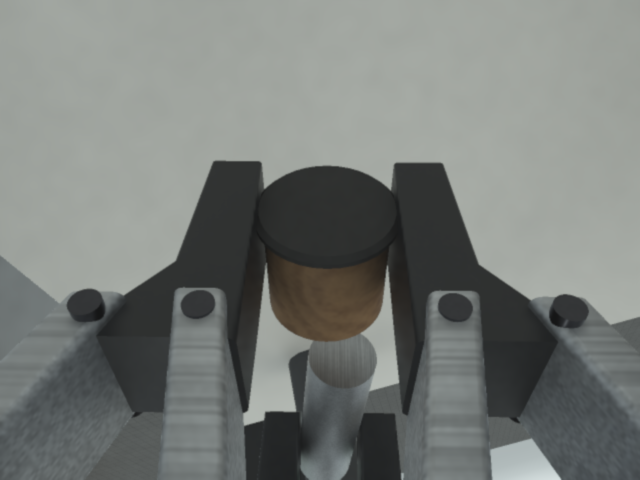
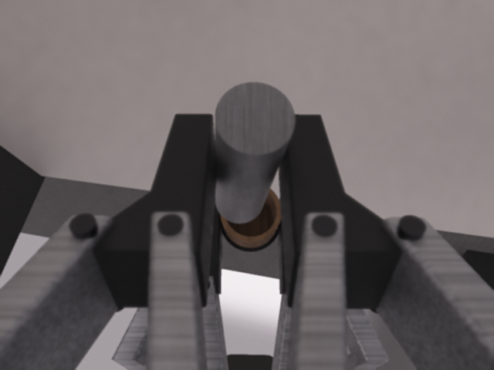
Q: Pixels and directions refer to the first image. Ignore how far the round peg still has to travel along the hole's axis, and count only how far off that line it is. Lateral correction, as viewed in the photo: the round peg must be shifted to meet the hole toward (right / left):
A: Left

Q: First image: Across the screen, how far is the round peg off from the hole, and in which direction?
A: 3.9 mm to the right

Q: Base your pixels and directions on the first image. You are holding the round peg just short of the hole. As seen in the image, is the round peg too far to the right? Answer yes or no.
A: Yes

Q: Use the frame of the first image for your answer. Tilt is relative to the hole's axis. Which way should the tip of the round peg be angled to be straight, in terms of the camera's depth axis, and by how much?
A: Away from the camera, 3°

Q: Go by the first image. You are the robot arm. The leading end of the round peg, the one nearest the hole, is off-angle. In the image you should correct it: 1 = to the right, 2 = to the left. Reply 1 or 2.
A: 2

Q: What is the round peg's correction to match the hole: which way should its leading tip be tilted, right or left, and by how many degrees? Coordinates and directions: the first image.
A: Left, 4 degrees
